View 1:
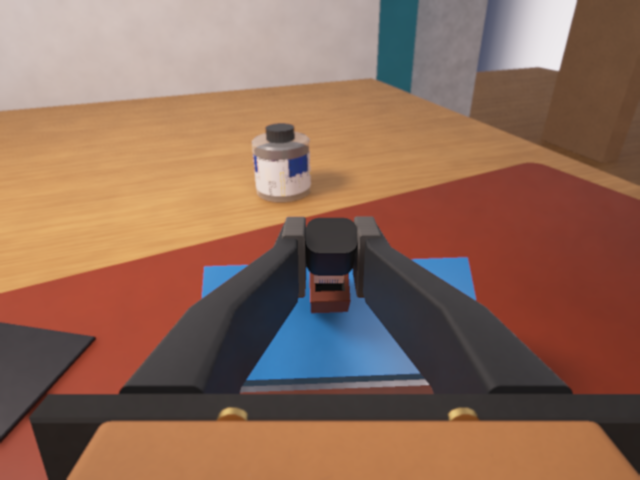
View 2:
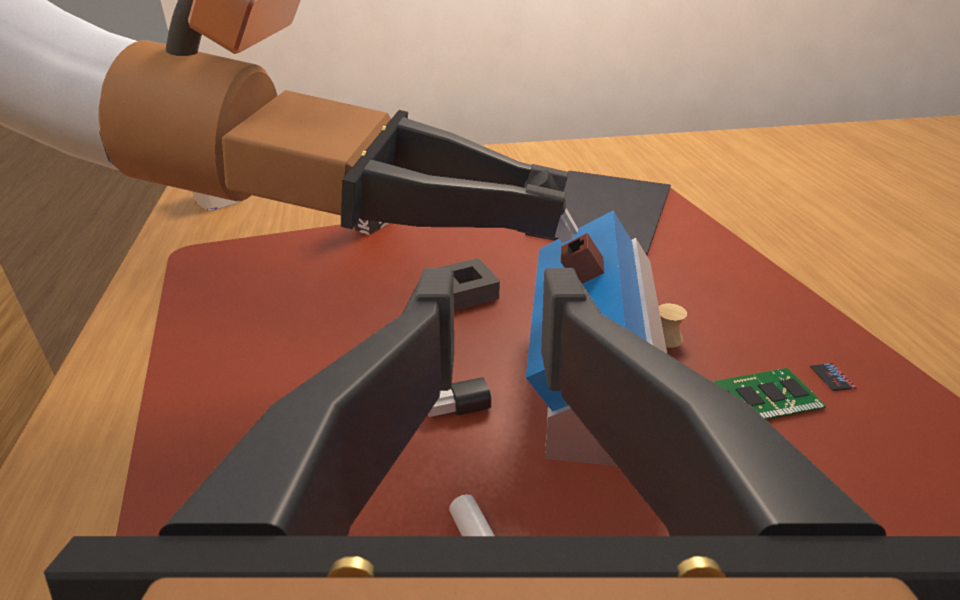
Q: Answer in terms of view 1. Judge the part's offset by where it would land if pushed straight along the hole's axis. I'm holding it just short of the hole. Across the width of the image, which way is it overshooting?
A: To the left.
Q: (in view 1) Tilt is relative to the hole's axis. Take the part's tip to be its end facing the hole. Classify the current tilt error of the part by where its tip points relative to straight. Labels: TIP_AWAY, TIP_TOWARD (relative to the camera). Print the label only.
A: TIP_TOWARD
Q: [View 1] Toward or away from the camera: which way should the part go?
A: Toward the camera
